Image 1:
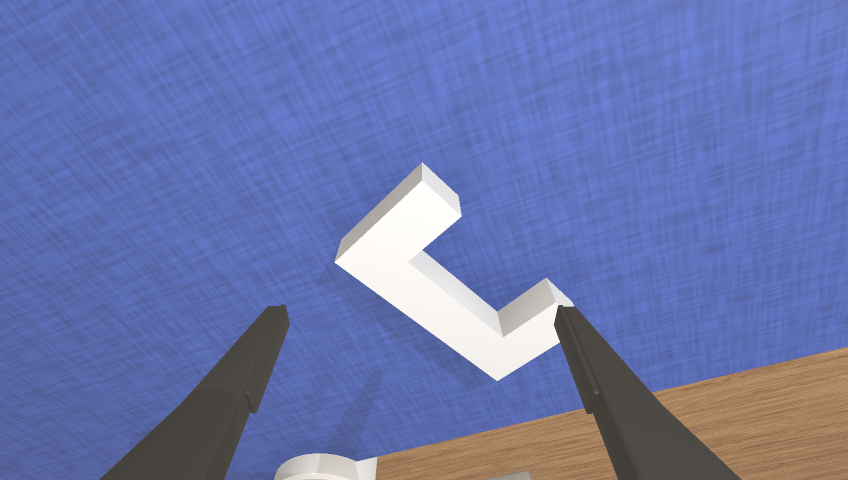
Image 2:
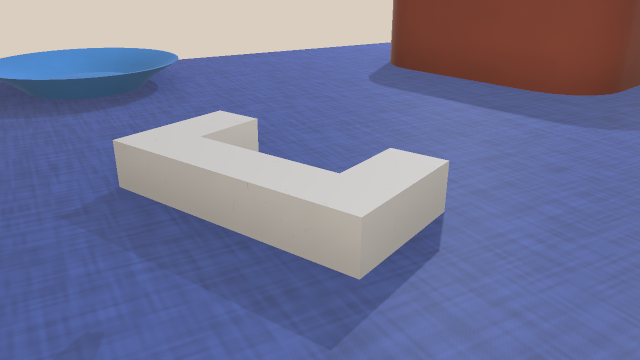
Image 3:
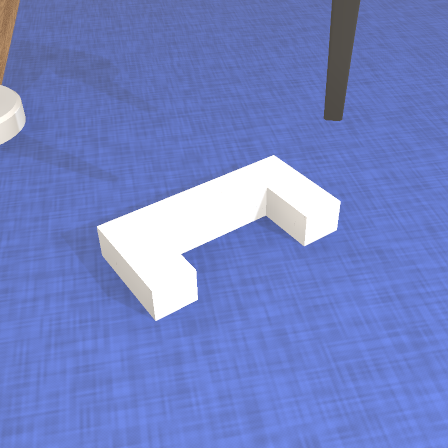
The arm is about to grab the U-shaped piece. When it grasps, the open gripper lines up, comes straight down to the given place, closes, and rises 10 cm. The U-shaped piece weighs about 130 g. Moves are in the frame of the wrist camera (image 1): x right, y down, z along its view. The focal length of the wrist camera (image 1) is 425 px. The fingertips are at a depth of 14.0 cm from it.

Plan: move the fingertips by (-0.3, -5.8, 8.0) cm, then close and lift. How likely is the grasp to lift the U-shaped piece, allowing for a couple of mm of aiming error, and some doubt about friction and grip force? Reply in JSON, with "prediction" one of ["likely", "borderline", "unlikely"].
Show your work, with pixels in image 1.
Open fingertips: (331, 175) and (501, 175)
Their height above the table: 0.8 cm
Way in: clear.
The fingers overlap it by 1.6 cm from their tips.
They meet a corner or a slope.
That's too steep for friction to hold.
Answer: {"prediction": "unlikely"}

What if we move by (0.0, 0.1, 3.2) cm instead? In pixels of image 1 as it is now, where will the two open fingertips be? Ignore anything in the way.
(313, 303) and (530, 303)

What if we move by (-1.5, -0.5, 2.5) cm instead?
(269, 288) and (495, 289)

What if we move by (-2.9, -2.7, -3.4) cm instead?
(127, 227) and (481, 228)
